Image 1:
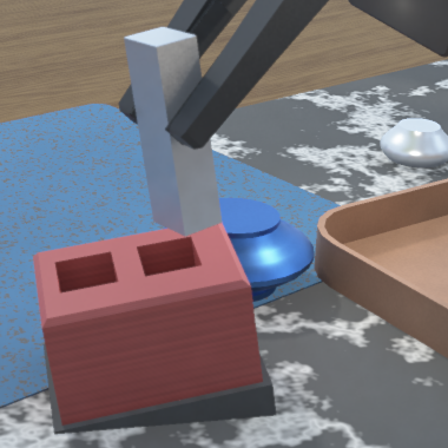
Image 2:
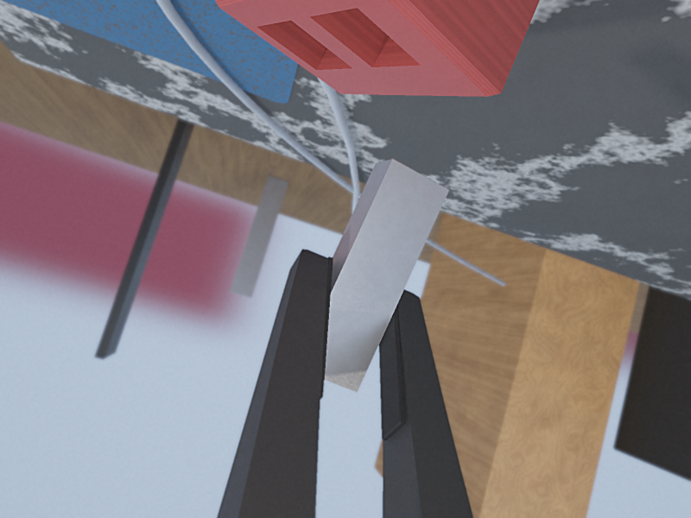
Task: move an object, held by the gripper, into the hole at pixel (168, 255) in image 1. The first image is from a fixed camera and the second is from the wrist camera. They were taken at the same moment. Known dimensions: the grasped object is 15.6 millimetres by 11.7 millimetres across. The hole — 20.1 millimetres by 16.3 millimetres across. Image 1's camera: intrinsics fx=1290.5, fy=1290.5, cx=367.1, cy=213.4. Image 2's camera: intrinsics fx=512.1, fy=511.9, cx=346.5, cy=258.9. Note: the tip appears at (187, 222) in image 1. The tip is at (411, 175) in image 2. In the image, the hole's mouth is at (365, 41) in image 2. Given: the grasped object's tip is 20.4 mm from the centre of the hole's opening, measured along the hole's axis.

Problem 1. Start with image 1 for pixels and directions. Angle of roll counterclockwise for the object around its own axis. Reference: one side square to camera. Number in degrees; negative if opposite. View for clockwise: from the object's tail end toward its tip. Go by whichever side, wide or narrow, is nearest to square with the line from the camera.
30

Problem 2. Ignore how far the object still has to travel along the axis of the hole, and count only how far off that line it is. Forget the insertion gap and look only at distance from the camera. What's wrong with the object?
Too close to the camera.

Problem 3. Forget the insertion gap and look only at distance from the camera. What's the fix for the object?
Move it away from the camera.

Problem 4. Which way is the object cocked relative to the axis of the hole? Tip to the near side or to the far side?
Near side

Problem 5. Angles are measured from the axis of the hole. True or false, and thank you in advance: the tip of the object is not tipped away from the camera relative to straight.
True

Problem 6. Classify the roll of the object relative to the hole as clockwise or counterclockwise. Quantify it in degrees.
Counterclockwise, 25°

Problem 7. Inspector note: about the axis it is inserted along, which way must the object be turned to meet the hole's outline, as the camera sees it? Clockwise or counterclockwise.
clockwise

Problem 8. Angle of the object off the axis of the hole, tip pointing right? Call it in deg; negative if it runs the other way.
0
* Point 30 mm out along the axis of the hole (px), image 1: (153, 160)
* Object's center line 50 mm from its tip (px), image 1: (160, 41)
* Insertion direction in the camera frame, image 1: [0.07, 0.90, 0.43]
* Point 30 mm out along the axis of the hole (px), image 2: (311, 170)
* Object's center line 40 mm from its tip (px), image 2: (341, 329)
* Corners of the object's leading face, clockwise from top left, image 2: (375, 162), (392, 158), (449, 189), (428, 191)
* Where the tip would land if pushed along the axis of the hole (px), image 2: (444, 96)
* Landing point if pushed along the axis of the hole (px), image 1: (197, 289)

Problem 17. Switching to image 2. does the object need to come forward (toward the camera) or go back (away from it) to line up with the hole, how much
forward, 11.5 mm

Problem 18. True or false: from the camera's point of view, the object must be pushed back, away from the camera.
False

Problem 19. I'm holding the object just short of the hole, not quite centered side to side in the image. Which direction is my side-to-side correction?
Leftward.

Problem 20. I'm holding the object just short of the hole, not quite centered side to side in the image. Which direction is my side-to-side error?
Rightward.

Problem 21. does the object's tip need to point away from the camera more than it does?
no

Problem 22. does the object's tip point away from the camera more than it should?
yes
